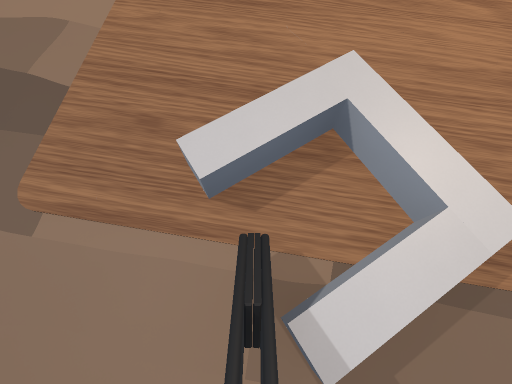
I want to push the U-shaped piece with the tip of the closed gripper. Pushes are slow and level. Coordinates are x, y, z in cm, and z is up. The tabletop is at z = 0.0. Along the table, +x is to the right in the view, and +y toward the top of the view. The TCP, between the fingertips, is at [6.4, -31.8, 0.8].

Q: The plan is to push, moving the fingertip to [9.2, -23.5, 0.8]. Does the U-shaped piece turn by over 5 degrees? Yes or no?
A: Yes

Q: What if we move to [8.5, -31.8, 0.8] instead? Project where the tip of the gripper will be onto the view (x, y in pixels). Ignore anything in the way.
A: [307, 252]
